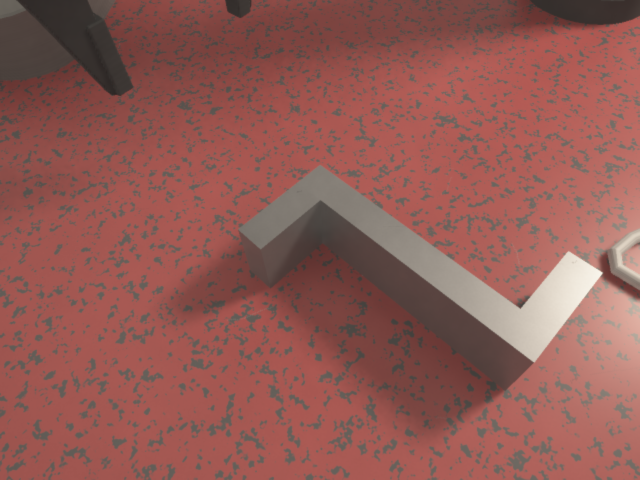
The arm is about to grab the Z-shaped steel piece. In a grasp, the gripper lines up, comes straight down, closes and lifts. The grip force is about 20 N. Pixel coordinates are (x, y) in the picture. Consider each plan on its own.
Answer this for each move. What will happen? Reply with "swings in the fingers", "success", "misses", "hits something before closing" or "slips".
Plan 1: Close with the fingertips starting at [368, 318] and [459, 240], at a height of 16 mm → success
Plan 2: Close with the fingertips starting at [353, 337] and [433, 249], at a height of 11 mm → success
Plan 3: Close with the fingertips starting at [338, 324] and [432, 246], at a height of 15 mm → success
